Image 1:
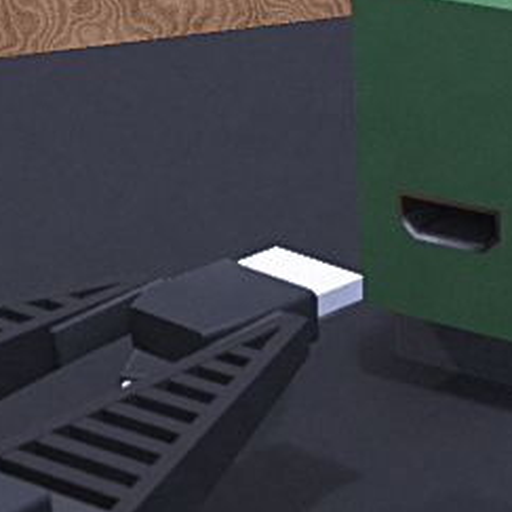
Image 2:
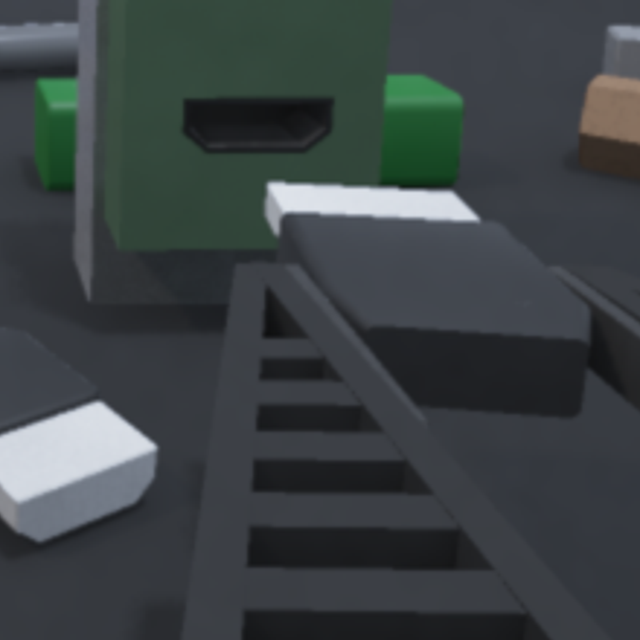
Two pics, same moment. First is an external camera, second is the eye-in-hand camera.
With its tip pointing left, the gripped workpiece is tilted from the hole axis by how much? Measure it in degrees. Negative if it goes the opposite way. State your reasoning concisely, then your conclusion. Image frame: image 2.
Tip at [355, 214]
30 mm back along its center line: [438, 326]
If it were straight, that would be at [476, 327]
The difference has a component of 36.4 px left
At about 9.6 px/mm, that's 36.4 / 9.6 = 3.8 mm
Its back end leans asin(3.8 / 30) = 7° that way, so its tip points right
Answer: -7

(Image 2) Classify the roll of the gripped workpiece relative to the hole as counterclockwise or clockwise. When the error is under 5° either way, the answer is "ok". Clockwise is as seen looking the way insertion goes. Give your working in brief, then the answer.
Across its tip, its midline runs from [265, 209] to [448, 219]
Matched to the hole, that would run from [265, 210] to [448, 217]
So it's rolled about 1° clockwise
Answer: ok

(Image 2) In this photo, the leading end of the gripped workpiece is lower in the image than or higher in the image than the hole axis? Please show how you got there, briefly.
Tip at [355, 214], hole at [257, 125]
Gap along the axis ≈ 41.9 mm
Pushed straight in, it lands at [253, 117]
Its miss has a component of 7.5 px up in the image
Scale that way ≈ 5.53 px/mm
Offset = 7.5 / 5.53 = 1.4 mm
Answer: higher

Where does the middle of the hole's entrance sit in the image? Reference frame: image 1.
[448, 222]

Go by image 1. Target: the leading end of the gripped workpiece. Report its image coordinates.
[320, 279]

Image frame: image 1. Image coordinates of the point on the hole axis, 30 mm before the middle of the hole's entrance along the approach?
[360, 267]

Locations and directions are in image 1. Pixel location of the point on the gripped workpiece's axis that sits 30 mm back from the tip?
[203, 325]

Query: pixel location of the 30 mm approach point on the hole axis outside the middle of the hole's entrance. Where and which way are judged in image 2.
[325, 190]

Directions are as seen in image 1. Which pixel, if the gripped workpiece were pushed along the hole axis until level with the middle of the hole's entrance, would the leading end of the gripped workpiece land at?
[445, 216]
